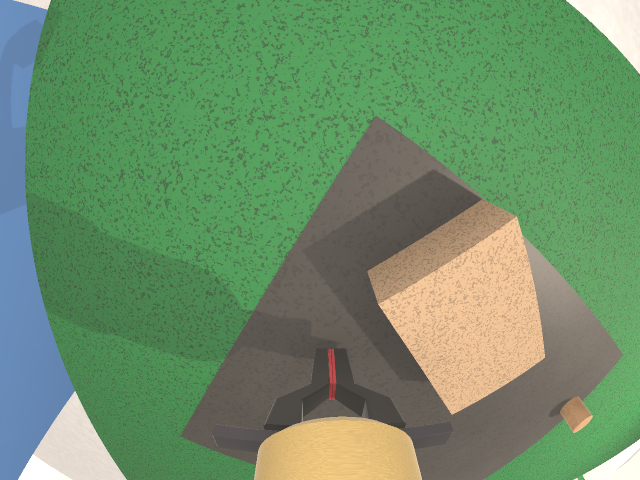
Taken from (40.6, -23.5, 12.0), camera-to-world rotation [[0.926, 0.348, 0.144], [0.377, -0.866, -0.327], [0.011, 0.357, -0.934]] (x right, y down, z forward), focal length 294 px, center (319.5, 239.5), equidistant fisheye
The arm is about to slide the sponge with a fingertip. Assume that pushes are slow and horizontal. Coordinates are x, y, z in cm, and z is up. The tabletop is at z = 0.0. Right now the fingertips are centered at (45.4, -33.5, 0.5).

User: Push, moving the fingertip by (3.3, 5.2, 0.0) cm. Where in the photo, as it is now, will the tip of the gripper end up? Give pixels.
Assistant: (433, 298)

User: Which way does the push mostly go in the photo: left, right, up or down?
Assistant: right

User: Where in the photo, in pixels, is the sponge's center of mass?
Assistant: (472, 322)

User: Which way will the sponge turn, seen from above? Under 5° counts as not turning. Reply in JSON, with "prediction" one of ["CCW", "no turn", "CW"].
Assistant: {"prediction": "CW"}
